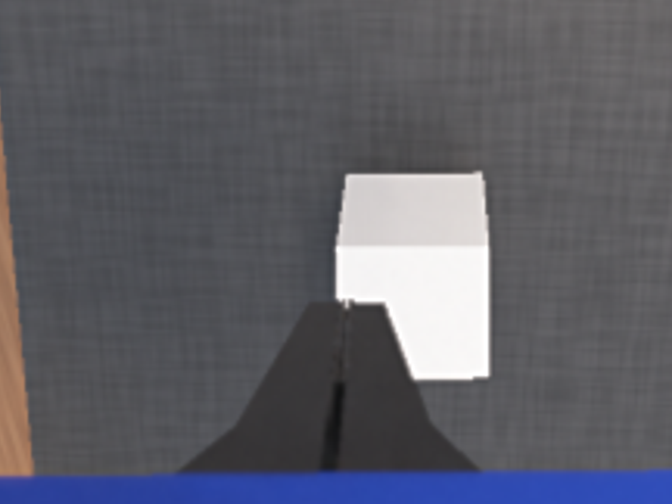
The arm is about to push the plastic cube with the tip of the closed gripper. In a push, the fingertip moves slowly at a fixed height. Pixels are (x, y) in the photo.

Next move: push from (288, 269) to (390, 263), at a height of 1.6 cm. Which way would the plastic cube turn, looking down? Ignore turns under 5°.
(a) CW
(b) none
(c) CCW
b
